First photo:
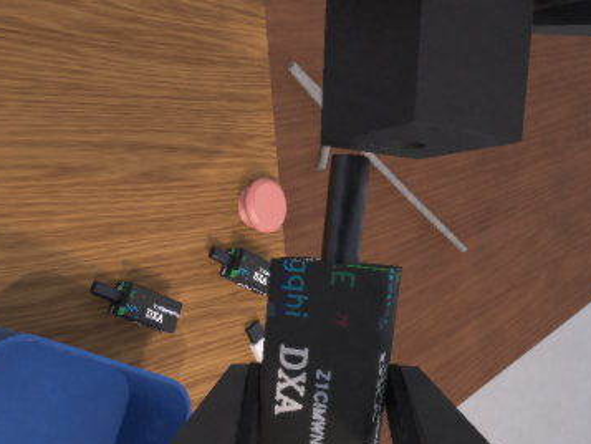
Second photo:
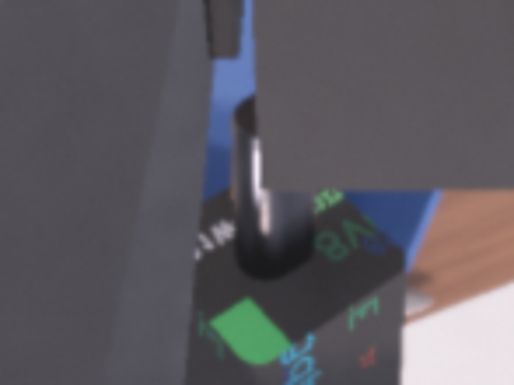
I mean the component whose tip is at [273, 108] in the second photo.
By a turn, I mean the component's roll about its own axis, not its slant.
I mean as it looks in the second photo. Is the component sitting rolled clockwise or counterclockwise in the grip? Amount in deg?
16° clockwise
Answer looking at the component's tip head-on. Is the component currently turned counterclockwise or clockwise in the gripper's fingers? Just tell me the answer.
Clockwise
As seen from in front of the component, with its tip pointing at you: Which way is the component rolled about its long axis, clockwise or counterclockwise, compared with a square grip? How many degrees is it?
16° clockwise
